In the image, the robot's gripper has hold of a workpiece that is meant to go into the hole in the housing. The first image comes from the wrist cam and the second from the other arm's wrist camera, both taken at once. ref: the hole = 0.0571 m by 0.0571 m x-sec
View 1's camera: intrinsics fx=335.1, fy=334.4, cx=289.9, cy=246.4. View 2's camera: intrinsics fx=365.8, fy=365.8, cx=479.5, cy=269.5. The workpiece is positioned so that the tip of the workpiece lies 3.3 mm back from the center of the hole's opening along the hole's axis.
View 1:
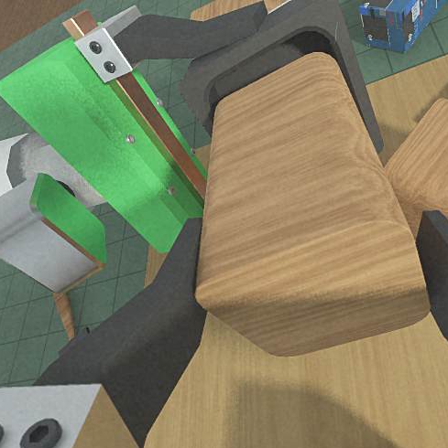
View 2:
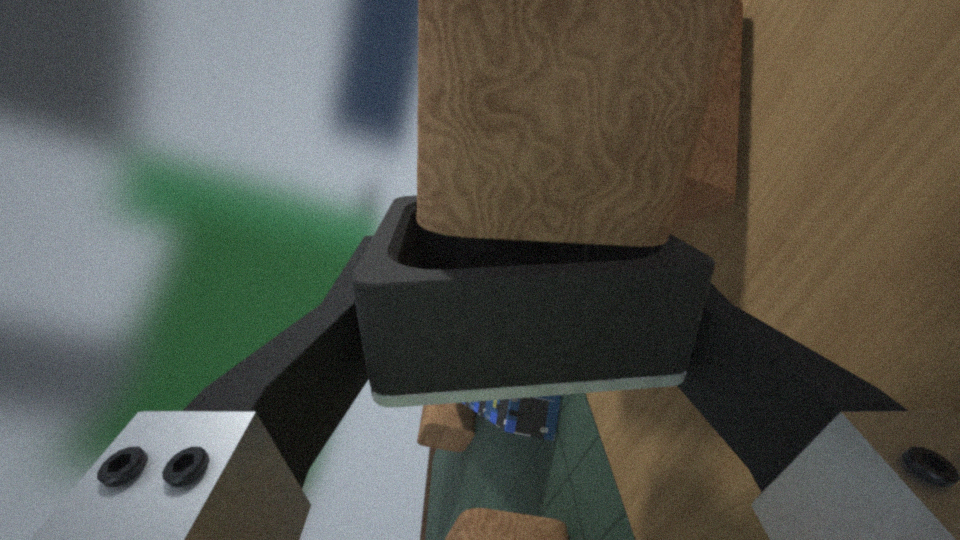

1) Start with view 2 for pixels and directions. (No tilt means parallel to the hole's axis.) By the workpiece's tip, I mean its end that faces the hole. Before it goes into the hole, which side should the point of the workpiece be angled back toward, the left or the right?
It should be angled back toward the right.
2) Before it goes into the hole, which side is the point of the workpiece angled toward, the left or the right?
It's angled toward the left.
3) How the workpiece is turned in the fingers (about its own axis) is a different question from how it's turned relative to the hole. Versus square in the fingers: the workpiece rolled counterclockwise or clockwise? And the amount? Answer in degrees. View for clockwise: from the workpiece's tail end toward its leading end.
counterclockwise, 24 deg
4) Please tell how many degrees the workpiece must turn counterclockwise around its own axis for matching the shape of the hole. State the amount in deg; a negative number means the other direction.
1
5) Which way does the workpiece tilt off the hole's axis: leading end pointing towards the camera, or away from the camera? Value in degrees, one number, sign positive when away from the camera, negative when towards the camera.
-1
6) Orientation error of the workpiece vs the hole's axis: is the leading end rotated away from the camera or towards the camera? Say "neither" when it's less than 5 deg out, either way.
neither
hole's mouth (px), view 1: (289,121)
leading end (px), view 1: (293,133)
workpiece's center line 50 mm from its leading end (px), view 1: (306,209)
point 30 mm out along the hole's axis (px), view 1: (292,155)
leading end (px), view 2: (528,207)
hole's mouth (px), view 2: (511,220)
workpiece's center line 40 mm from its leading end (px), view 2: (551,31)
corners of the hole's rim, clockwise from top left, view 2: (413,199), (579,193), (672,253), (389,268)
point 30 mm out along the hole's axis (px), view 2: (513,97)
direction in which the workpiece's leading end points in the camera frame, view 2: [-0.08, 0.91, 0.40]
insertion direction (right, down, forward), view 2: [0.02, 0.91, 0.41]
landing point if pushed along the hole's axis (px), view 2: (527,220)
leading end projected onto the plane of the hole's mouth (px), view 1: (292,129)
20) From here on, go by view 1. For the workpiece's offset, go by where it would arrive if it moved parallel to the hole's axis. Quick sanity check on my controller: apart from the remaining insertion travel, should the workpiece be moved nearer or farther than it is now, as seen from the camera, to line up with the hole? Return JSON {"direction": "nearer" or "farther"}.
{"direction": "nearer"}
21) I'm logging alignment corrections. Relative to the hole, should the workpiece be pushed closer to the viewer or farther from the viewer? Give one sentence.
It should be pushed closer to the viewer.
